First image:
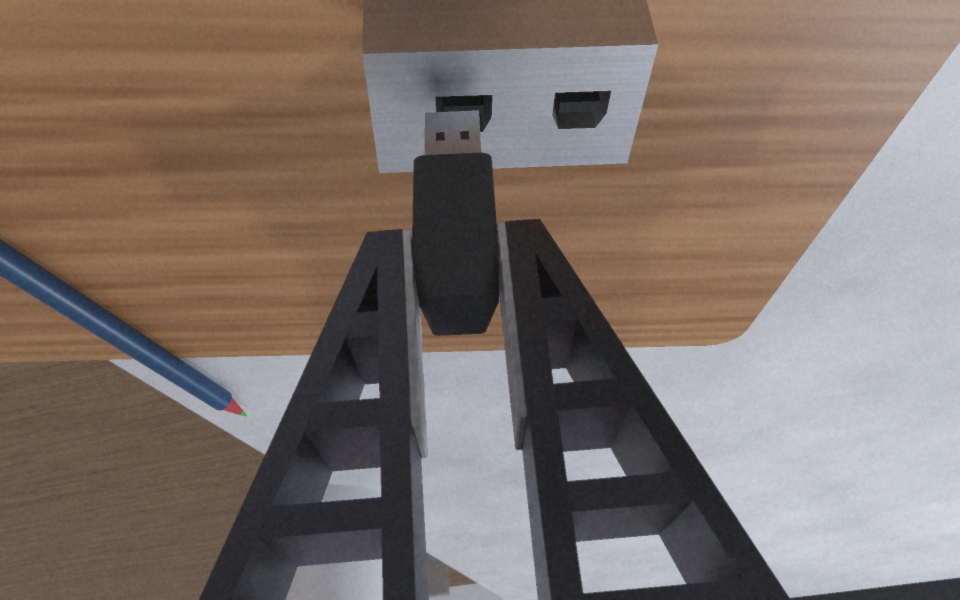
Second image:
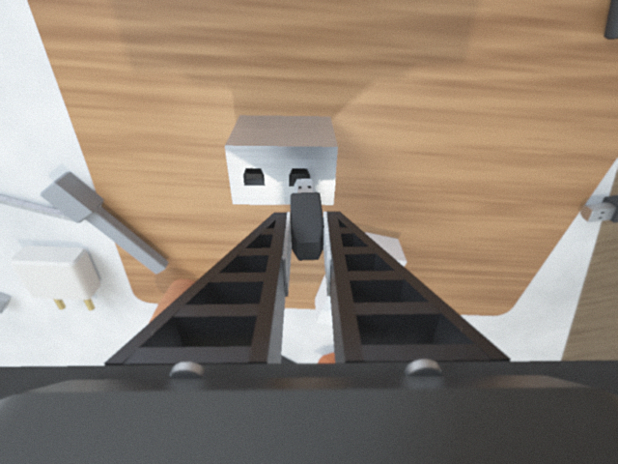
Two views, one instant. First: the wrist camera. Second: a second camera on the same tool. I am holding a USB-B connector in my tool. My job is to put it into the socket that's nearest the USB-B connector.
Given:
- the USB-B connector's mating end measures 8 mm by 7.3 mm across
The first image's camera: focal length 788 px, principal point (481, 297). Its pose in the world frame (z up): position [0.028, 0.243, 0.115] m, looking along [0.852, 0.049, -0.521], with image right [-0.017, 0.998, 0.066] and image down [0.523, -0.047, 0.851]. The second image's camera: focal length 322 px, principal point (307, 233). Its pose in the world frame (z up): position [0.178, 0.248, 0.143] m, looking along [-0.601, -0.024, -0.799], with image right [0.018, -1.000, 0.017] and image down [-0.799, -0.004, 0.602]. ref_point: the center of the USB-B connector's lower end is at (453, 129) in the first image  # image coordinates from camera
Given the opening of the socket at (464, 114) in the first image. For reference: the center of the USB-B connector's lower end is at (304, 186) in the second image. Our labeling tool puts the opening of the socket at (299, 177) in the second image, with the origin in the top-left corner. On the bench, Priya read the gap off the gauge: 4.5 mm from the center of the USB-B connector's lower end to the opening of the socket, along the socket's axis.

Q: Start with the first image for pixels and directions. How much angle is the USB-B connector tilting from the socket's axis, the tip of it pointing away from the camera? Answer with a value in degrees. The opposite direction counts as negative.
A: 7
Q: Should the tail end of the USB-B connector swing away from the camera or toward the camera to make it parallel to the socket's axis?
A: Away
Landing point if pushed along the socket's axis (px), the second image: (304, 180)
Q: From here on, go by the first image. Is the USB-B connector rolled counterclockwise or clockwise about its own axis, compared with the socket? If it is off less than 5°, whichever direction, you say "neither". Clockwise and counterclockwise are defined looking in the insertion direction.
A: neither
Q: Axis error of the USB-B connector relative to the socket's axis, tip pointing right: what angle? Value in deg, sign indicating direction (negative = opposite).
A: 1
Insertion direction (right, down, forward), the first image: [-0.07, -0.85, 0.52]
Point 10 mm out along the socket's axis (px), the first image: (467, 163)
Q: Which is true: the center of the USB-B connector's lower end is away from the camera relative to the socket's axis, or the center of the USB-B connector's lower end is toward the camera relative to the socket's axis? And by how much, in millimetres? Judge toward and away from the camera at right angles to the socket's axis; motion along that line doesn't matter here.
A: Toward, 2 mm
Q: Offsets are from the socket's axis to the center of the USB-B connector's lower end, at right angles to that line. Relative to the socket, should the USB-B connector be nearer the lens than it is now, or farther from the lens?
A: Farther
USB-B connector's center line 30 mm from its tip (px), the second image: (307, 240)
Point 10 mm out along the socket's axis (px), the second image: (299, 189)
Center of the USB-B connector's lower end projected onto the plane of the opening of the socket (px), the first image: (451, 108)
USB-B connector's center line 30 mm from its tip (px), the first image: (457, 283)
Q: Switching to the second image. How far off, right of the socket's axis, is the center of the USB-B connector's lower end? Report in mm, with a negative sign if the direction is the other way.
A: 2
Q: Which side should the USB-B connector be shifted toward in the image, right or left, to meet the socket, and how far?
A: Left, 2 mm
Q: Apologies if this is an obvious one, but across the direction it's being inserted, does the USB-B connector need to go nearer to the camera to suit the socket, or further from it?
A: nearer
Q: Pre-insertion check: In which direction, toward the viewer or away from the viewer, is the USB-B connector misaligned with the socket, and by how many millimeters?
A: Away from the viewer, 2 mm
